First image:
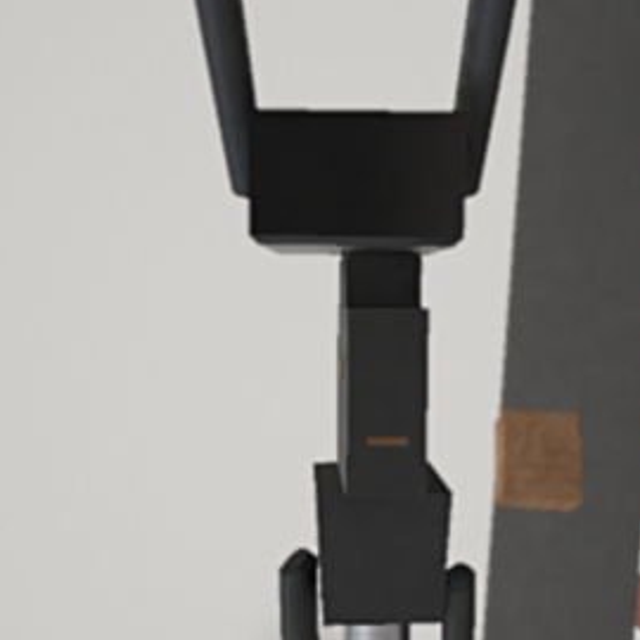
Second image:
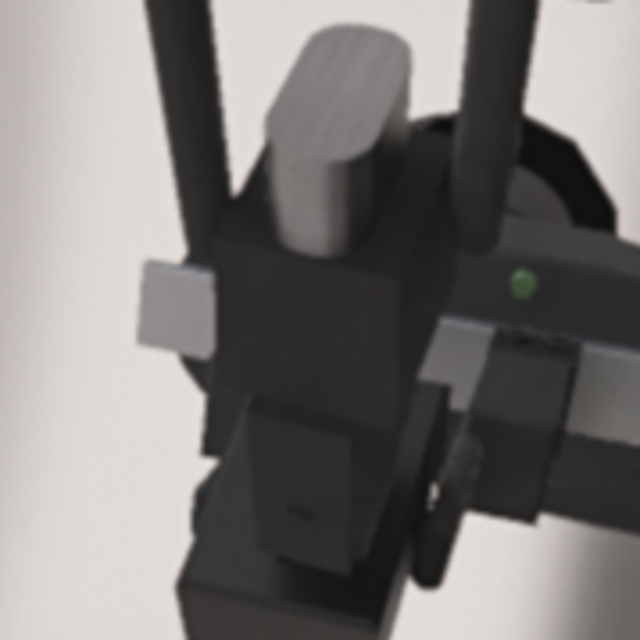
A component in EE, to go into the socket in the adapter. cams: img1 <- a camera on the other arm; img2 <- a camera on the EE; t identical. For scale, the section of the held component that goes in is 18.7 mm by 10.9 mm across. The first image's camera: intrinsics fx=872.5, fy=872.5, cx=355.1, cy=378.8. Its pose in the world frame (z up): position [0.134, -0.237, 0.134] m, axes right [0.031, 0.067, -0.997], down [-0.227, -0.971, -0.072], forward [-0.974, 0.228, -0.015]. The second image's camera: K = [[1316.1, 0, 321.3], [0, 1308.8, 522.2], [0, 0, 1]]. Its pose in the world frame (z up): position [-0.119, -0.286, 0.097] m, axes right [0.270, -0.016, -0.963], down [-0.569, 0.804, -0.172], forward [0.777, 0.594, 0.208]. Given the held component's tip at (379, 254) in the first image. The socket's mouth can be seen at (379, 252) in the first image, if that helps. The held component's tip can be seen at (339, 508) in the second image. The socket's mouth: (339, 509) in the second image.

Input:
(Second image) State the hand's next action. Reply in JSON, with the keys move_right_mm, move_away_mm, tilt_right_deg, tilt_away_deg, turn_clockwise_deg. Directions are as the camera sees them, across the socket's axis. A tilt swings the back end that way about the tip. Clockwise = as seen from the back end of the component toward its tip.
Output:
{"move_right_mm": 0.0, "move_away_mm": 0.0, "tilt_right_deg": 0, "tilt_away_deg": 0, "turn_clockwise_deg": -3}
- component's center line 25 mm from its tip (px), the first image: (378, 420)
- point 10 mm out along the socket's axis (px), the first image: (378, 320)
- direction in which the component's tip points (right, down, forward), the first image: [0.01, -0.99, -0.11]
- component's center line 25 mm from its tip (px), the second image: (339, 381)
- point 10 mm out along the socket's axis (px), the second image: (338, 463)
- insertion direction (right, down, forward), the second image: [0.01, 0.56, 0.83]
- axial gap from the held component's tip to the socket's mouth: 0 mm
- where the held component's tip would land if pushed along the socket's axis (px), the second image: (339, 509)
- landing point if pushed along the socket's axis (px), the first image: (379, 252)
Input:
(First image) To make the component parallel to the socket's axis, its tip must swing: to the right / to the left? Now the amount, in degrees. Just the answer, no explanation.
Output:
0°
